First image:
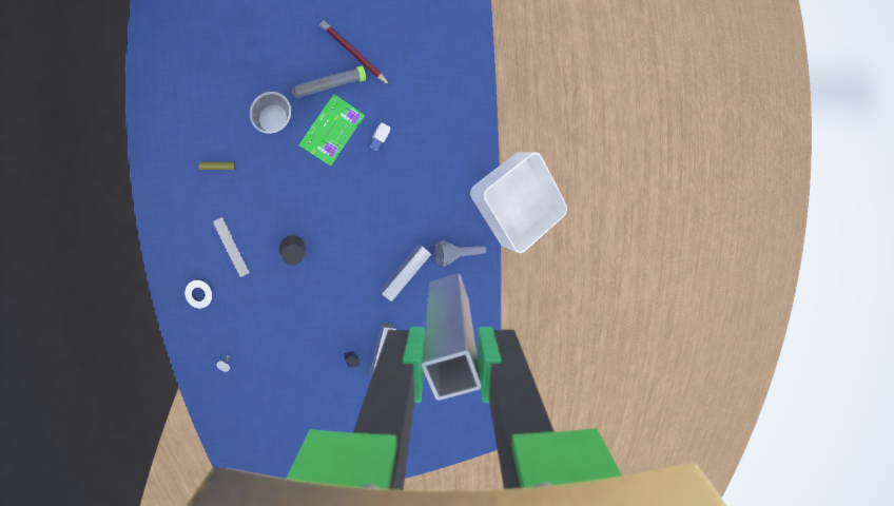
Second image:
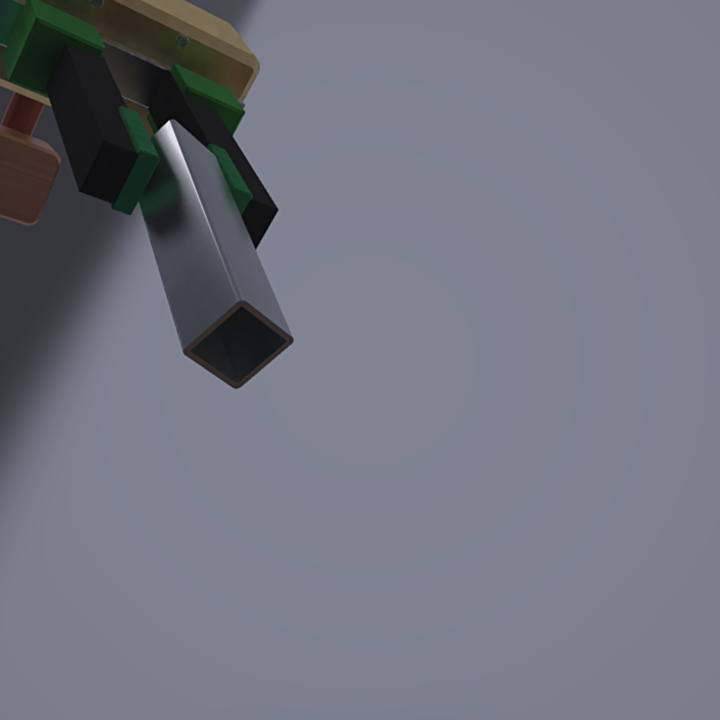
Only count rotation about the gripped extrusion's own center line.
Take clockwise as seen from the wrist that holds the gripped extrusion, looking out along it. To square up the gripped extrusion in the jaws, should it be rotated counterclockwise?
no
